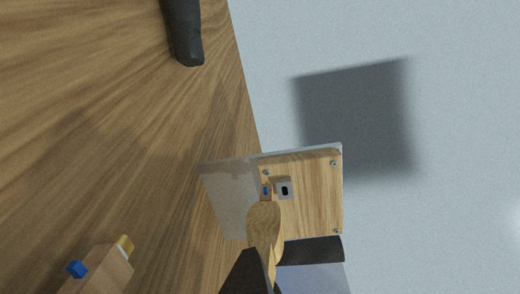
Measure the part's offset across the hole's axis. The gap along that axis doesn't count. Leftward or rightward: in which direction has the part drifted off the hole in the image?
Leftward

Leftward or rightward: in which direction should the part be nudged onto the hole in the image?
Rightward

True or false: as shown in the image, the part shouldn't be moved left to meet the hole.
True

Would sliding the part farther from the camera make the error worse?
No

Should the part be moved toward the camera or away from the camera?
away from the camera

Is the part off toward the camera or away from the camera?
toward the camera

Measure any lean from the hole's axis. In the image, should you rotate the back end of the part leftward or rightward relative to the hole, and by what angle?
Rightward, 2°

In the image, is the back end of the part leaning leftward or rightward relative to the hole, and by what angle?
Leftward, 2°

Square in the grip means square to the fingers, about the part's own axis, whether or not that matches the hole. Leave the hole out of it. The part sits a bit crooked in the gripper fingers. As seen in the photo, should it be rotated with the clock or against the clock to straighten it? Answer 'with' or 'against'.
against
